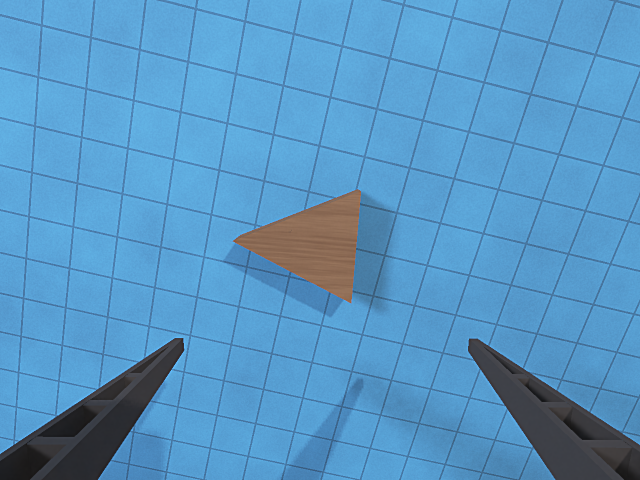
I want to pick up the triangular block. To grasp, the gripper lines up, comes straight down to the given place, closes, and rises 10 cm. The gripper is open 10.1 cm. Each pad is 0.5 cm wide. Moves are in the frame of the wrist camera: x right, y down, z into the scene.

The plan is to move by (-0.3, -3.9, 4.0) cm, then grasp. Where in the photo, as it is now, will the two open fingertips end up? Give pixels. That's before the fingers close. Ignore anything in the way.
(211, 237) and (426, 236)

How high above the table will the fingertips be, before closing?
1.0 cm

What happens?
It's held firmly, and lifts cleanly.

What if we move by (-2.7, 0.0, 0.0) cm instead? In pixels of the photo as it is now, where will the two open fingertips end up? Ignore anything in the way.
(108, 344) and (392, 344)

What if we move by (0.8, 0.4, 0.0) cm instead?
(206, 354) and (491, 355)

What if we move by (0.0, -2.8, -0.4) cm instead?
(178, 267) and (473, 266)

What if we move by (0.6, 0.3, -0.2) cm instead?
(199, 355) and (489, 355)
